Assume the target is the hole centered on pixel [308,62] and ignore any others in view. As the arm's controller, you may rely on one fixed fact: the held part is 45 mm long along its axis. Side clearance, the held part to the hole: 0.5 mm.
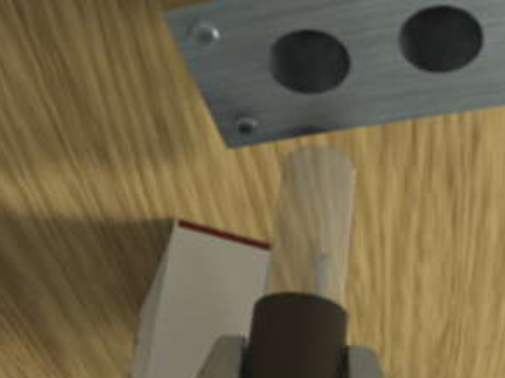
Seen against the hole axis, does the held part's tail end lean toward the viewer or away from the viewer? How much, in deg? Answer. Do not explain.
Away, 8 degrees
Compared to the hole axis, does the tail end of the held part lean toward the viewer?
No
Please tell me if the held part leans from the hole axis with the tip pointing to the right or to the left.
Right
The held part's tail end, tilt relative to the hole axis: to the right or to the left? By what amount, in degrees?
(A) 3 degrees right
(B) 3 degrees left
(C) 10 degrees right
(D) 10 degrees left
B
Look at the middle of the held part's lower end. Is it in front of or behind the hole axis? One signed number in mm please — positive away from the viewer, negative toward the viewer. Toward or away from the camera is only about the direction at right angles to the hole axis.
20
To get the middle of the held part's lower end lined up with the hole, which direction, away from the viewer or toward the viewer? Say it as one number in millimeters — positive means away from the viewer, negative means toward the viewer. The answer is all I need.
-20
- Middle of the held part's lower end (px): [319, 164]
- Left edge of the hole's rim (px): [267, 60]
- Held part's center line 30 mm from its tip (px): [300, 315]
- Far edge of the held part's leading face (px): [318, 182]
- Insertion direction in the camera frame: [0.05, -0.78, 0.62]
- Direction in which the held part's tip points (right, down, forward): [0.11, -0.86, 0.50]
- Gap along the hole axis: 4 mm
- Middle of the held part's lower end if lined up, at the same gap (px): [307, 77]
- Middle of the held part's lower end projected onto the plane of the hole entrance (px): [320, 150]
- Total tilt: 9 degrees
